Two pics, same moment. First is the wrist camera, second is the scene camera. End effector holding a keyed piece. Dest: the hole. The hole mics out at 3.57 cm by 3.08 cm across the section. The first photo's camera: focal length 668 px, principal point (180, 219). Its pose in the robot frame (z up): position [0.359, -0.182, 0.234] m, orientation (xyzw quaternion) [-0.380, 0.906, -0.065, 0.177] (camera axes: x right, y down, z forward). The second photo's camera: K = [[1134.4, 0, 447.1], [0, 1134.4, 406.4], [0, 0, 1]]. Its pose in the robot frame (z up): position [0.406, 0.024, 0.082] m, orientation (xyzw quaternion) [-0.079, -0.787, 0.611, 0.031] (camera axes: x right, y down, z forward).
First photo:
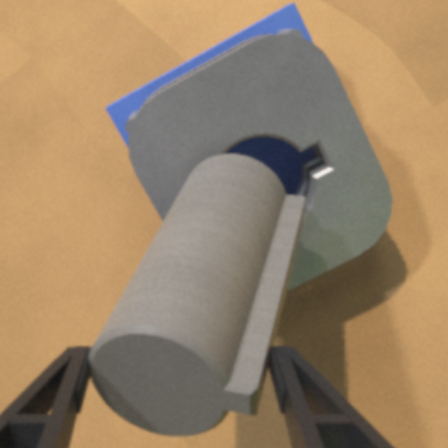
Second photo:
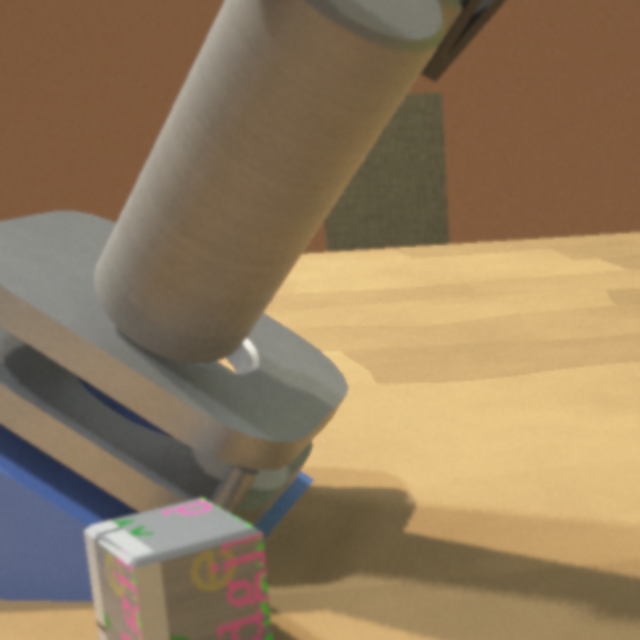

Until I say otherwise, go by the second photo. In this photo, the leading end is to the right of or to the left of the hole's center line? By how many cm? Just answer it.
left, 0.41 cm

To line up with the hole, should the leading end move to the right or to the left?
right

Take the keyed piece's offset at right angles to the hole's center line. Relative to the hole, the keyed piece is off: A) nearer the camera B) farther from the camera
A

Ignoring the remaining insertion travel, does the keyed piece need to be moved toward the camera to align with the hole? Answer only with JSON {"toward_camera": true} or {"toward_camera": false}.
{"toward_camera": false}

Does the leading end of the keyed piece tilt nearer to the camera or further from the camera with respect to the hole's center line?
further

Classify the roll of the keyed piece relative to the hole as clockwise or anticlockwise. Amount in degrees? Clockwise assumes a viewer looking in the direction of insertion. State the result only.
clockwise, 29°

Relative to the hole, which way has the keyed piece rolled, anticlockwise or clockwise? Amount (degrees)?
clockwise, 29°
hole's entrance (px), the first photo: (262, 188)
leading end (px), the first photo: (235, 199)
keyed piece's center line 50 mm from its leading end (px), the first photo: (190, 306)
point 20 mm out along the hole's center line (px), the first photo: (271, 204)
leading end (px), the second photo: (172, 303)
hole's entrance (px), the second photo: (185, 325)
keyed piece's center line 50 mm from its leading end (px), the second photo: (284, 105)
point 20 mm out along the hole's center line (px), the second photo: (231, 240)
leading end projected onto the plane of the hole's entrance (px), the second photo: (159, 327)
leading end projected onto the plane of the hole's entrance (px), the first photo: (234, 194)
